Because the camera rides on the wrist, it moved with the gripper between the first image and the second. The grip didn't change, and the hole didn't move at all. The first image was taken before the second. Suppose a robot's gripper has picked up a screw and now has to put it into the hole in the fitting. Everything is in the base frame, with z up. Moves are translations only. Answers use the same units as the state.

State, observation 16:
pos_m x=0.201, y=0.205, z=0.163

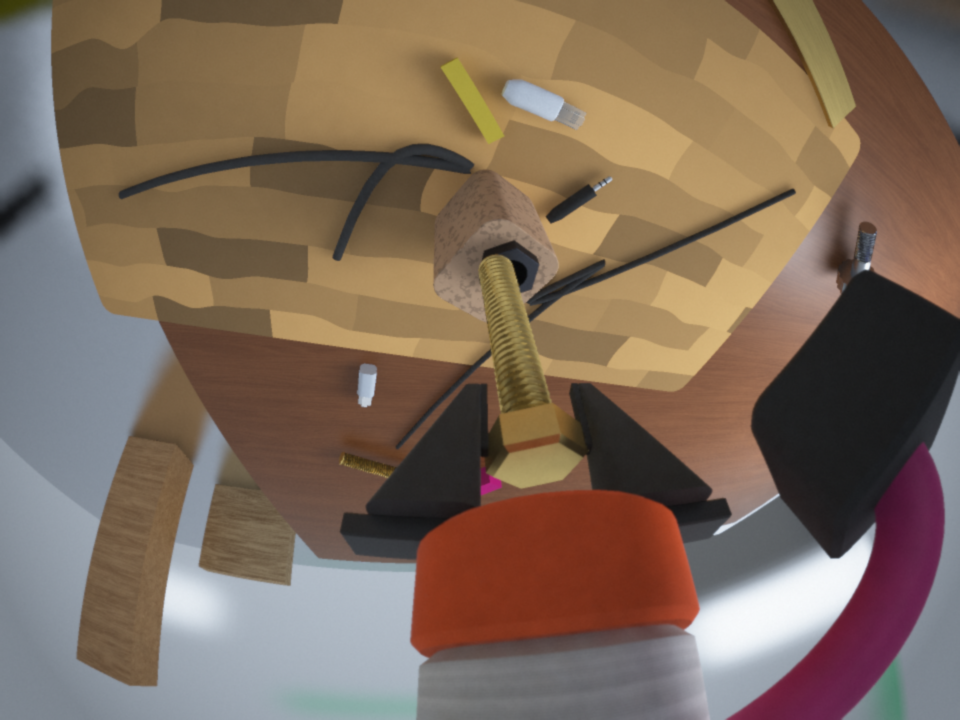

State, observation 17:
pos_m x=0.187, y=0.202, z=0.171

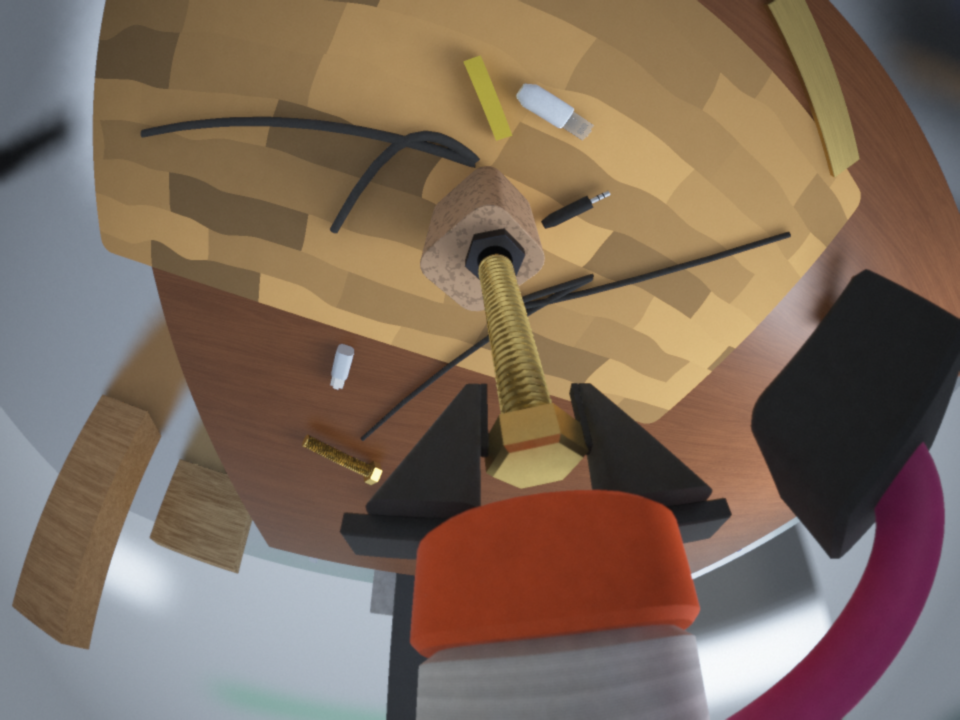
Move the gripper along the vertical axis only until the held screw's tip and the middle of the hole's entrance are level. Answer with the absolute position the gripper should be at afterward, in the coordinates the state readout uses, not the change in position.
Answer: x=0.187, y=0.202, z=0.162
